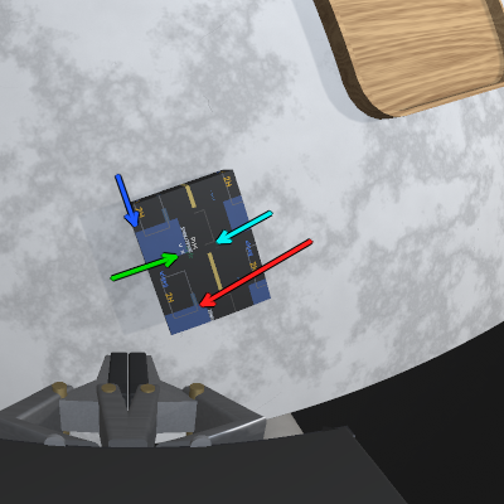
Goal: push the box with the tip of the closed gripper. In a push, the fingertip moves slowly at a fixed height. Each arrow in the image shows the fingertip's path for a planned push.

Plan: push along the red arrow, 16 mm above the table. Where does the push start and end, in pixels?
From (310, 241) to (202, 304)

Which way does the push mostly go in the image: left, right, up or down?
left

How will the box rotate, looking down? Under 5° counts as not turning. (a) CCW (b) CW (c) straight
b
